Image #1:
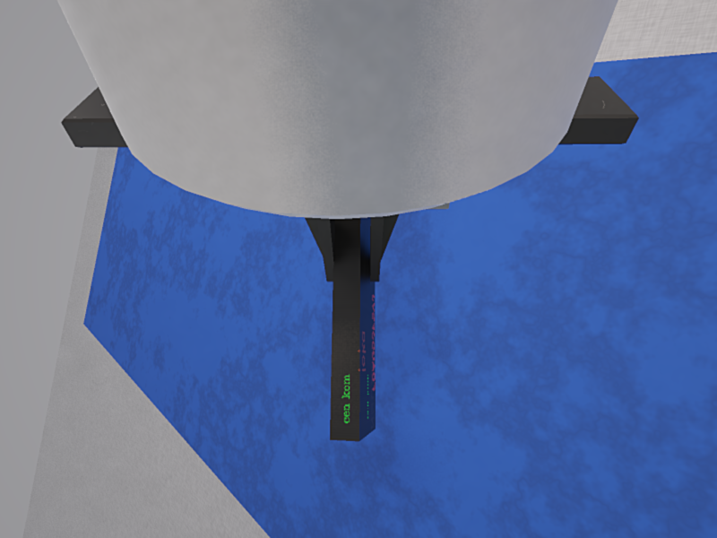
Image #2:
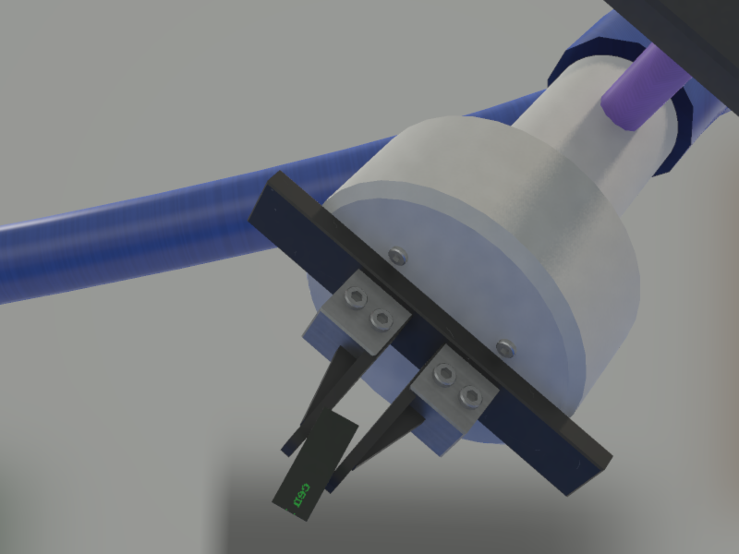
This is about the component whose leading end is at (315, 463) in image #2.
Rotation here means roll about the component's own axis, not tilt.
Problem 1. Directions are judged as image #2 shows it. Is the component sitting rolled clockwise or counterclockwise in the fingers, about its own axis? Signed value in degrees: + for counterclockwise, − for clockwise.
12

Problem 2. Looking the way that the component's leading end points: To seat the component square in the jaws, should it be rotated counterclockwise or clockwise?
counterclockwise

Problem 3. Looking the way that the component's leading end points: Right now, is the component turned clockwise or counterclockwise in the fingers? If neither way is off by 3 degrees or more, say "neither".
clockwise
